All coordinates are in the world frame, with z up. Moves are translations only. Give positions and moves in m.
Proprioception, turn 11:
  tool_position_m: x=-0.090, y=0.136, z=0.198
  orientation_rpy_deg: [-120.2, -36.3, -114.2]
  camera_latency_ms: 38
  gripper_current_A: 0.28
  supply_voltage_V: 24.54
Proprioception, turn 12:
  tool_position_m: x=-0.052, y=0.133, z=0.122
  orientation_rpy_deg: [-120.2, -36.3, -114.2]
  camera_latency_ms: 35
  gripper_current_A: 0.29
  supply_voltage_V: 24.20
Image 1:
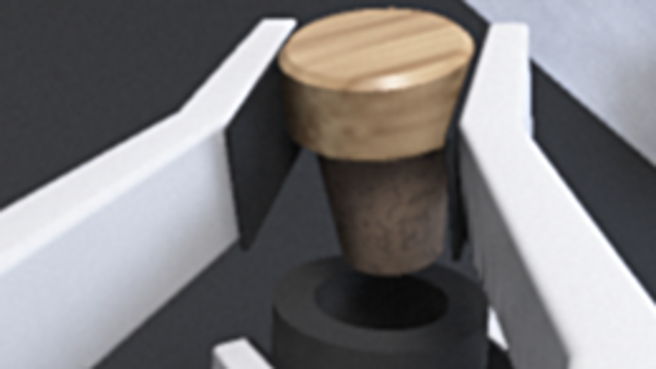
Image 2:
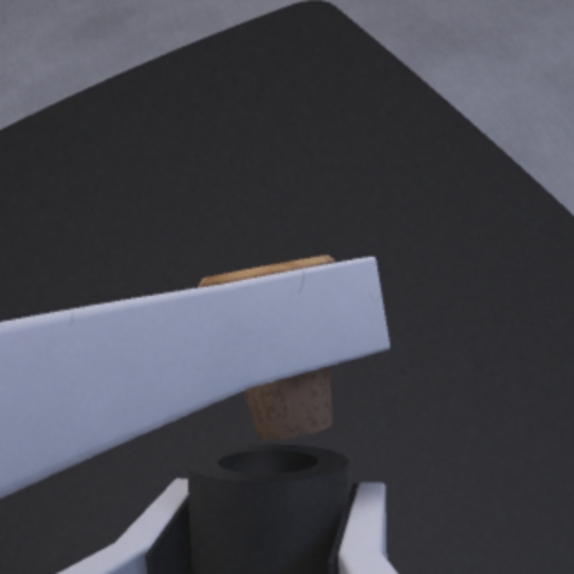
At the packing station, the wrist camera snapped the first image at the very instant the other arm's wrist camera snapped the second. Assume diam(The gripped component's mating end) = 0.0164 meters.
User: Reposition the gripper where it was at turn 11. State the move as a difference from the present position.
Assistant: x=-0.038, y=0.003, z=0.076
